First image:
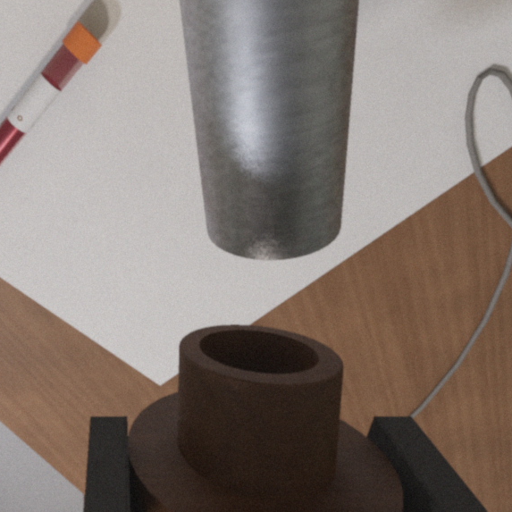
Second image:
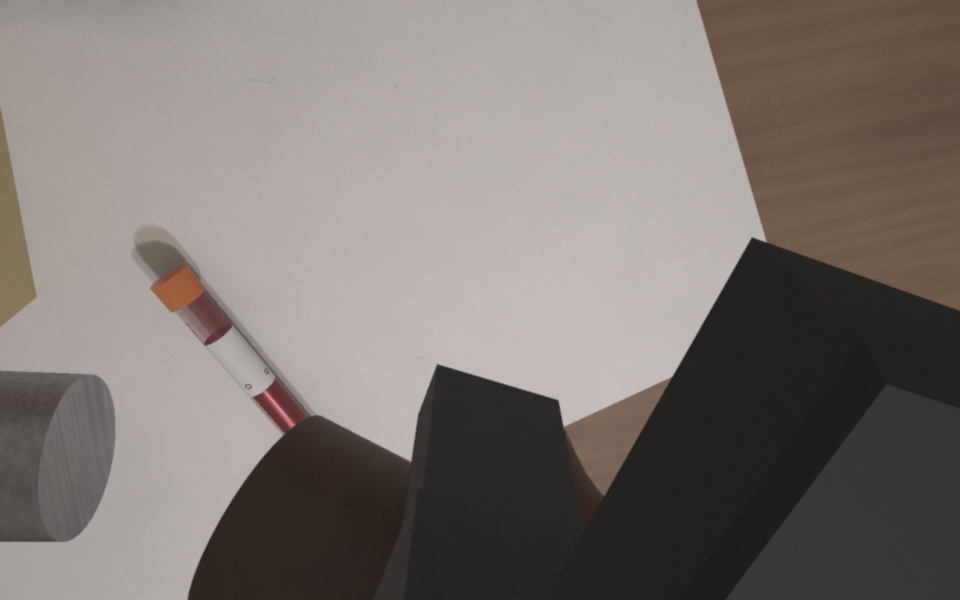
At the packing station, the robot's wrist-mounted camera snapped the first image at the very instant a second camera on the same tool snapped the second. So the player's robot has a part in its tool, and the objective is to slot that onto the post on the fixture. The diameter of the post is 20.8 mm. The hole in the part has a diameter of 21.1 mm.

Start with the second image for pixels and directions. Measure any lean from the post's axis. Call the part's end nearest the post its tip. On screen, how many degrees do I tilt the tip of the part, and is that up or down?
25°, down
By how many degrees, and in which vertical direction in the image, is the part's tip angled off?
25° up
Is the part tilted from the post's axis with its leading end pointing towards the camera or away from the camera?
Away
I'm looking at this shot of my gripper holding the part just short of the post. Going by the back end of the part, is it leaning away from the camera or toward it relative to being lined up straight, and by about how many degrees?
Toward the camera, 10°
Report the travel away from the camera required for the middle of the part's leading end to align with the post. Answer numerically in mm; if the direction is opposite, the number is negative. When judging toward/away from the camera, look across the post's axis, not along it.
0.5
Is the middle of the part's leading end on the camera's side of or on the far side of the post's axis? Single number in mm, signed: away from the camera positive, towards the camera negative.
-0.5
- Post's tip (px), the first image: [270, 223]
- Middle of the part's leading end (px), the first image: [256, 348]
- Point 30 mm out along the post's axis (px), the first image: [273, 349]
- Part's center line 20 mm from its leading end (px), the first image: [251, 447]
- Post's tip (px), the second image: [81, 455]
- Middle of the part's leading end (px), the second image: [263, 514]
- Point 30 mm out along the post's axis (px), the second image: [320, 460]
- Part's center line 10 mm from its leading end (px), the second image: [330, 550]
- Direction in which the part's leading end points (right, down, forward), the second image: [-0.90, -0.42, 0.14]
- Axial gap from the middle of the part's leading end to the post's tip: 23.4 mm
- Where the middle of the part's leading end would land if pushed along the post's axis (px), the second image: [69, 512]
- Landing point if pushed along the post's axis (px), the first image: [250, 245]
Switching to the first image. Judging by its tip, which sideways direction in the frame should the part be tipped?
Left
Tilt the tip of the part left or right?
Left
